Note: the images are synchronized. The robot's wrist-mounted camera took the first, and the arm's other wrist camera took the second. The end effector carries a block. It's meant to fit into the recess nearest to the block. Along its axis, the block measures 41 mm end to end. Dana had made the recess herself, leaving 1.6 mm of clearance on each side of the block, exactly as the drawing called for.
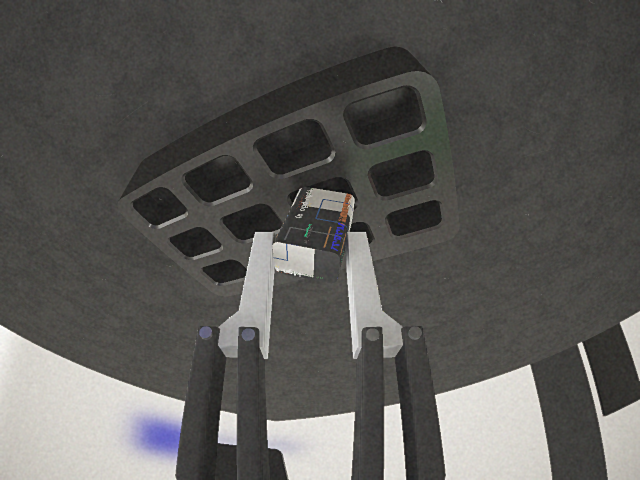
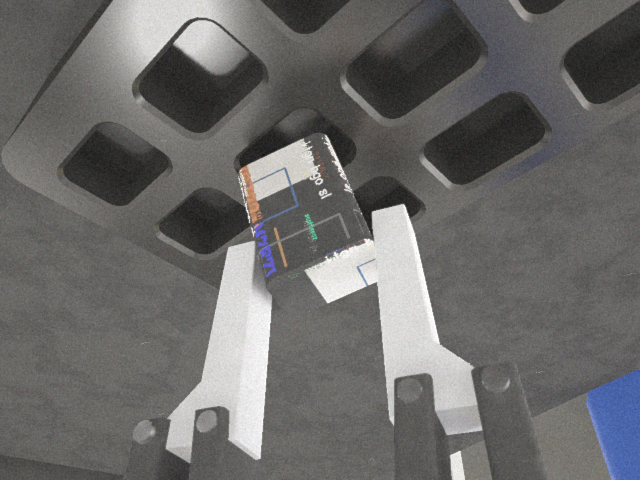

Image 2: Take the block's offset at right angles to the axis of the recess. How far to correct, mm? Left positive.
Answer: -1 mm
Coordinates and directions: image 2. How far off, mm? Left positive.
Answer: 1 mm
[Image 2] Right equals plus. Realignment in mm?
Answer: 1 mm
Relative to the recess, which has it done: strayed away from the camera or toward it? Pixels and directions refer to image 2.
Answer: away
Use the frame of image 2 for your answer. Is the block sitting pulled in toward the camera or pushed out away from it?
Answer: Pushed out away from the camera, 2 mm.
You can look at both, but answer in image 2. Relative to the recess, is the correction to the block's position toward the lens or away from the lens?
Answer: Toward the lens
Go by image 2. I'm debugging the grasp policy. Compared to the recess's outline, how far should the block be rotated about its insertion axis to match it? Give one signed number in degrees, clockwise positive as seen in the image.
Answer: -24°
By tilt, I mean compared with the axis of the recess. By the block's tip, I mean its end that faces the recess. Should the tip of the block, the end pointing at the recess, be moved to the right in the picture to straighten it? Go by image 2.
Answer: Yes
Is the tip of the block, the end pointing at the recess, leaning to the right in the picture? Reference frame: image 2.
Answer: No
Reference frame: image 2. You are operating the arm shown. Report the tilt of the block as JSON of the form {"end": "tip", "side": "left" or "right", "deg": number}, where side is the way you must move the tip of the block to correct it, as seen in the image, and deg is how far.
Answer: {"end": "tip", "side": "right", "deg": 16}
